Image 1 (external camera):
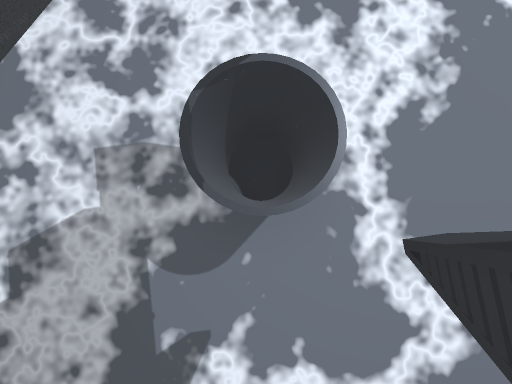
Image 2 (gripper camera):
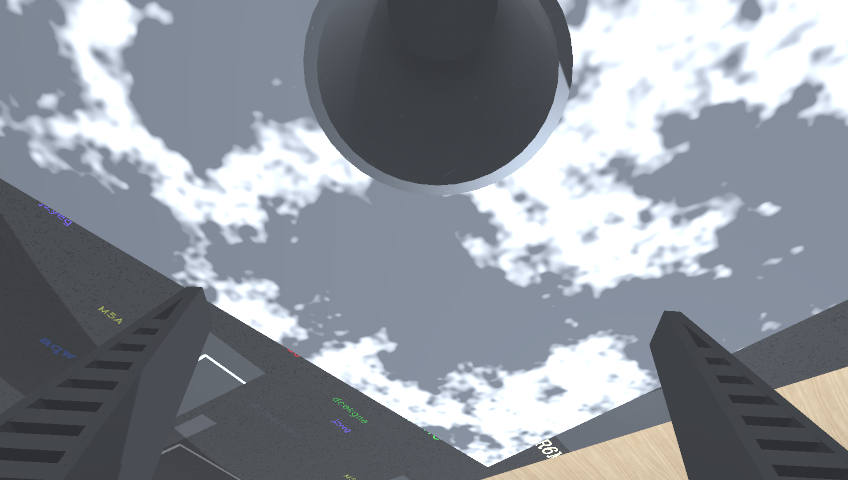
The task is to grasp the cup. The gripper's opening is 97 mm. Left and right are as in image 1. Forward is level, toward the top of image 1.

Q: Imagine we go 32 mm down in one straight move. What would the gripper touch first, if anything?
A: Nothing
